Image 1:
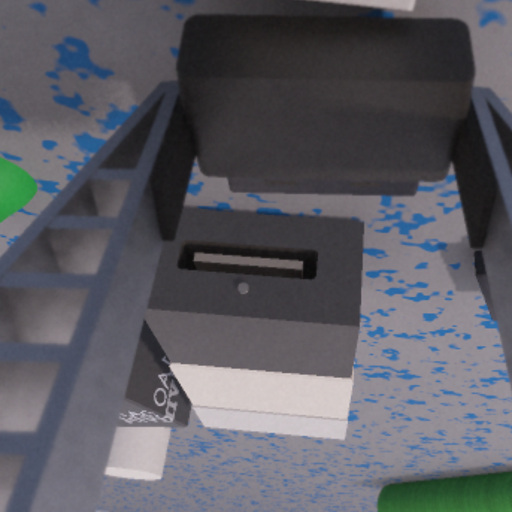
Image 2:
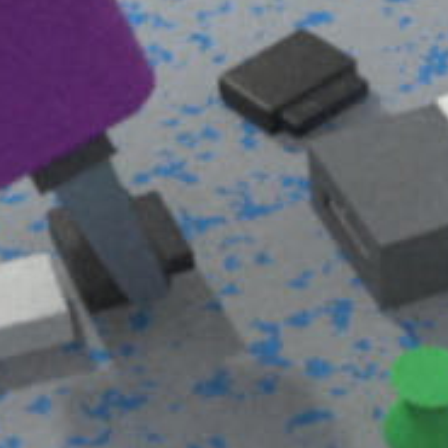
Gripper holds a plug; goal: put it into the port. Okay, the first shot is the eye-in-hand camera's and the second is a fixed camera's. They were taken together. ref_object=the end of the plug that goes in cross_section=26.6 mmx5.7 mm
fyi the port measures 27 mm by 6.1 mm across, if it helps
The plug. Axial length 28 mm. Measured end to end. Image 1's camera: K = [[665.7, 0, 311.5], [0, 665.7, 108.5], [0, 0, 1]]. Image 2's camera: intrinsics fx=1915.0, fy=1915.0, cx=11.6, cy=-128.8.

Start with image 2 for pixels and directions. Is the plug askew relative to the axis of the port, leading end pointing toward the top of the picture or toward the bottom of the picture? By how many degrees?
0°

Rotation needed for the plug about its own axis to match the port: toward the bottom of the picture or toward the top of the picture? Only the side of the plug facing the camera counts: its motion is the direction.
down

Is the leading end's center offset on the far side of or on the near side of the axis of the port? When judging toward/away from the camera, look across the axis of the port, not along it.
far side

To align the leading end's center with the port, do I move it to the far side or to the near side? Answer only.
near side
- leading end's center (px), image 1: [323, 177]
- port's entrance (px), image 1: [247, 259]
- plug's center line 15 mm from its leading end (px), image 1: [324, 116]
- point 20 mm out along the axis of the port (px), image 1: [238, 210]
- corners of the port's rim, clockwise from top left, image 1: [182, 239], [318, 250], [315, 280], [176, 268]
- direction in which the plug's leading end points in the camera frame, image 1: [0.00, 0.59, 0.80]
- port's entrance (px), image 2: [346, 230]
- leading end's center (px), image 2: [176, 228]
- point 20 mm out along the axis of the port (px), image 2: [269, 254]
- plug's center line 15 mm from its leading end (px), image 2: [118, 245]
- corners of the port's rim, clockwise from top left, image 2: [322, 187], [370, 257], [371, 276], [323, 205]
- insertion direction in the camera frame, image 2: [0.95, -0.25, 0.18]
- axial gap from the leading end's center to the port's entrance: 38.2 mm
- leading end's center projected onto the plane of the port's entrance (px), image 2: [320, 184]
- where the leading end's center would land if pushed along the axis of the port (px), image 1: [321, 280]
